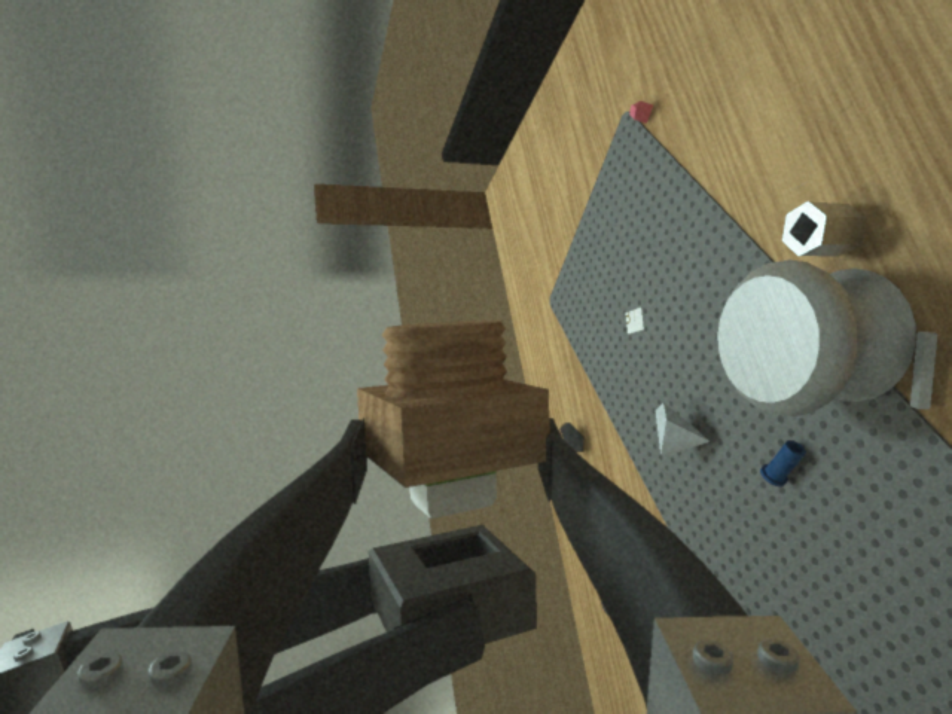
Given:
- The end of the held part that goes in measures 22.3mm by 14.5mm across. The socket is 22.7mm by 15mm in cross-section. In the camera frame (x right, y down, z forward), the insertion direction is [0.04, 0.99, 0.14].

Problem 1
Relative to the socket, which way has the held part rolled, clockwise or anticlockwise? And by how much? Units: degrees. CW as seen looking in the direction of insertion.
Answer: Anticlockwise, 3 deg

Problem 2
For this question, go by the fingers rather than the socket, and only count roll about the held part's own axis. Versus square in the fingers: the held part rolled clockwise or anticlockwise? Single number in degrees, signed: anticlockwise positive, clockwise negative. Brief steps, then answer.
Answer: Across its tip, its midline runs from (423, 512) to (482, 499)
Square in the fingers, that would run from (421, 507) to (485, 504)
So it's rolled about 24° anticlockwise
=> 24

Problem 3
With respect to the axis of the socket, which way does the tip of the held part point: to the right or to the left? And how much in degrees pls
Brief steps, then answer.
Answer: Tip at (453, 505)
50 mm back along its center line: (445, 342)
If it were straight, that would be at (446, 342)
The difference has a component of 0.6 px to the left
At about 3.4 px/mm, that's 0.6 / 3.4 = 0.2 mm
Its rear end leans asin(0.2 / 50) = 0° that way
=> 0 deg

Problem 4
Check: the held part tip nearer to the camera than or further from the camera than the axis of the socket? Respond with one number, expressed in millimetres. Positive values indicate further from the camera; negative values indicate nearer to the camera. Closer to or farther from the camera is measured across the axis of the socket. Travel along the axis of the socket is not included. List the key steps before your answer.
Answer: Tip at (453, 505), socket at (454, 548)
Gap along the axis ≈ 16.2 mm
Pushed straight in, it lands at (455, 556)
Its miss has a component of 7.4 px nearer to the camera
Scale that way ≈ 1.47 px/mm
Offset = 7.4 / 1.47 = 5.0 mm
=> -5.0

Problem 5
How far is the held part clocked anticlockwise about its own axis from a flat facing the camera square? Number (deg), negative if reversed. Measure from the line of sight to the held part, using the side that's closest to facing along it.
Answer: 23
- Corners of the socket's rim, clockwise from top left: (413, 546), (478, 532), (497, 550), (427, 566)
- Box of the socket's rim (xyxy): [413, 532, 497, 566]
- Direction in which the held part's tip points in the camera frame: [0.04, 0.99, 0.10]
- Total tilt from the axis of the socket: 2 deg
